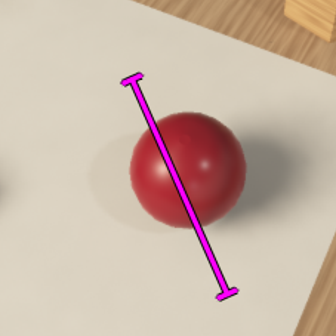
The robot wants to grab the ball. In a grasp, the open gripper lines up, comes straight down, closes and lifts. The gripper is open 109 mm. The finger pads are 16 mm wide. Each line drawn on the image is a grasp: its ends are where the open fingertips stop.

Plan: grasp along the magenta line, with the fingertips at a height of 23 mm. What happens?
It's held firmly, and lifts cleanly.
